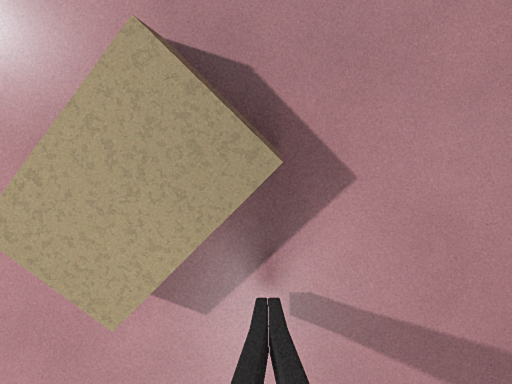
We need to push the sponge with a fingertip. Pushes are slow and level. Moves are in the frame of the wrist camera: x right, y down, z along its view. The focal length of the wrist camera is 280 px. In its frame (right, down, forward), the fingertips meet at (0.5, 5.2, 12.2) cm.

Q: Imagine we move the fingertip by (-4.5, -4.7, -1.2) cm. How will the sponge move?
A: It slides along with almost no turn.

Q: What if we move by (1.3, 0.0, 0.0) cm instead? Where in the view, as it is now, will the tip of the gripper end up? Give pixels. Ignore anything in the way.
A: (297, 310)
